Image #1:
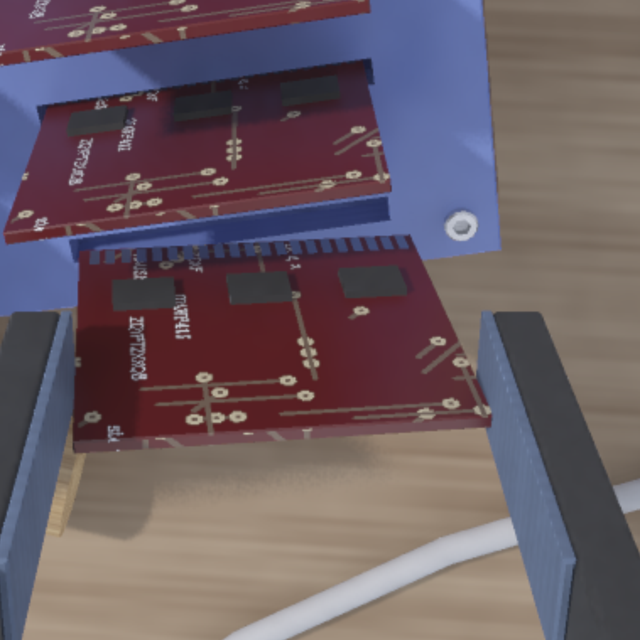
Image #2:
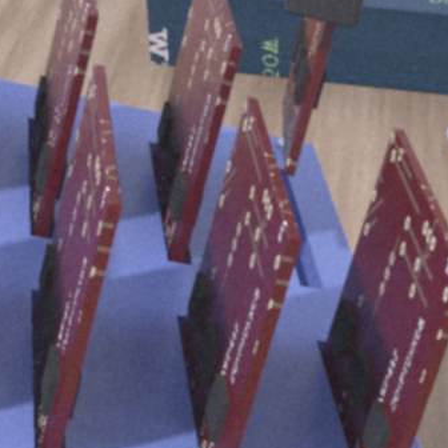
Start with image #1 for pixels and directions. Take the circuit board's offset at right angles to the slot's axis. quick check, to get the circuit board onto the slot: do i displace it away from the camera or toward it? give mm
away from the camera, 4.6 mm
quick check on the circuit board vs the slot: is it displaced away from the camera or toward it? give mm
toward the camera, 4.6 mm
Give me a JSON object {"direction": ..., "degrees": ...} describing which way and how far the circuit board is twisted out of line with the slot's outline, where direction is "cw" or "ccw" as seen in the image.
{"direction": "cw", "degrees": 9}
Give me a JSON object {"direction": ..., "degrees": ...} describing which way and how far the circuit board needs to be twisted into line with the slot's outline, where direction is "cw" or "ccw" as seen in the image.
{"direction": "ccw", "degrees": 9}
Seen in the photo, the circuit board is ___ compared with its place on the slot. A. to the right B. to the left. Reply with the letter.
A
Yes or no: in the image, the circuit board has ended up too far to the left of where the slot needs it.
No
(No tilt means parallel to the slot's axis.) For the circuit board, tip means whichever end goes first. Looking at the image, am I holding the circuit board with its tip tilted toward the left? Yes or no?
Yes
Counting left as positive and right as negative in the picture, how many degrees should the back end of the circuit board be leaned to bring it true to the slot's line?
6°
